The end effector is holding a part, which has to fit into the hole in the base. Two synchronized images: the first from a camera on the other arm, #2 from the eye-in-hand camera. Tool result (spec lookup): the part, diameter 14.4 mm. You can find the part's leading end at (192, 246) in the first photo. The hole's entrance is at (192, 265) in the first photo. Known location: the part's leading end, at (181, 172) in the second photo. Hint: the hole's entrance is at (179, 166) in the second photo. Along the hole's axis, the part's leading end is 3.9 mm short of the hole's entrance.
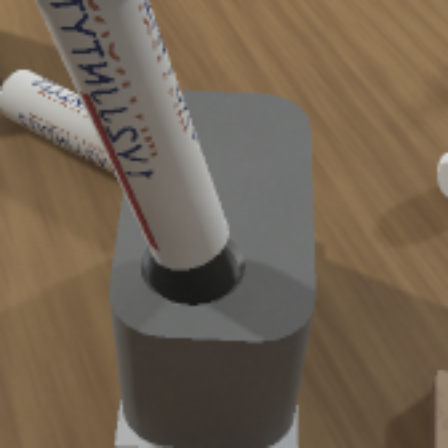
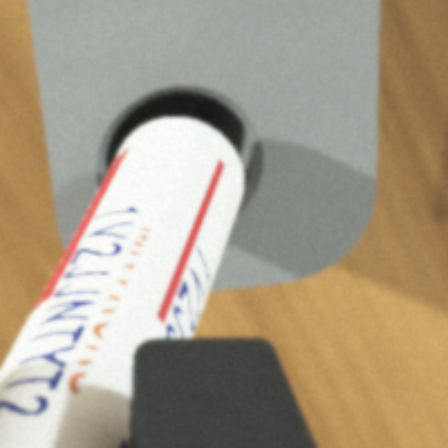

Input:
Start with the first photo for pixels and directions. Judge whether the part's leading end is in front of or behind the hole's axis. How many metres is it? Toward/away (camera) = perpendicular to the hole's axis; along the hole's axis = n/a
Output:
Behind, 0.0010 m

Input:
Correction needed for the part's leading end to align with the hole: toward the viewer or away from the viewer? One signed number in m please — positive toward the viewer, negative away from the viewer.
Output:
0.0010

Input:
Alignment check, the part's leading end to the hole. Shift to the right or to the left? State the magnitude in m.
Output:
0.0000 m

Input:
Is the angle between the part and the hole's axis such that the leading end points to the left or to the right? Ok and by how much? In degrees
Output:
Right, 16 deg

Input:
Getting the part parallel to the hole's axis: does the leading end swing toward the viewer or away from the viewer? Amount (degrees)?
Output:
Away, 1 deg

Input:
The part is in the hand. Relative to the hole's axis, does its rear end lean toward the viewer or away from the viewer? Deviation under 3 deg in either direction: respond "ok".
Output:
ok
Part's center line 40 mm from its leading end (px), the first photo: (117, 61)
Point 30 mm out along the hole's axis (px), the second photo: (208, 293)
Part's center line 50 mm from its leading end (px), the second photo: (70, 424)
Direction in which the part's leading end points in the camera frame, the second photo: [0.28, -0.58, 0.77]
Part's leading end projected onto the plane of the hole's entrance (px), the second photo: (178, 158)
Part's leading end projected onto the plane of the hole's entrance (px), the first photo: (192, 261)

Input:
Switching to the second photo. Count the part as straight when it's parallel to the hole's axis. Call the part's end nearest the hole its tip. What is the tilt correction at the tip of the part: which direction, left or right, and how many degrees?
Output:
Left, 16°

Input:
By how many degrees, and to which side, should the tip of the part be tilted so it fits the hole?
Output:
16° to the left
